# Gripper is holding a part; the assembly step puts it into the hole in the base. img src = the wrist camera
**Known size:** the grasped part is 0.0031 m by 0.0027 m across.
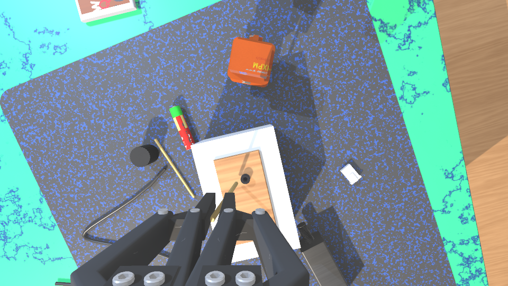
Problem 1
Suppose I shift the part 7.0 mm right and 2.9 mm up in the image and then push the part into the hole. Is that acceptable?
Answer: No. Tilt the part's tail end 6.4 degrees right, pivoting on its leading end. Then make that move, and slide it straight in.
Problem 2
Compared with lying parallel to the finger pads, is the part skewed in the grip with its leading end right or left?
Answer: right
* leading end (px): x=236, y=183
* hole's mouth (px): x=245, y=179
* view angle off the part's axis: 19.1 degrees
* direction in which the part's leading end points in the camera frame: [0.13, -0.15, 0.98]
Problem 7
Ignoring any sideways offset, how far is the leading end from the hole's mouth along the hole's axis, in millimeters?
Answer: Hard to tell from nearly end-on: about 0 to 8 mm. A side view would help.
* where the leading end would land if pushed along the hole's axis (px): x=236, y=183
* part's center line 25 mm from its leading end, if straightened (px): x=233, y=191
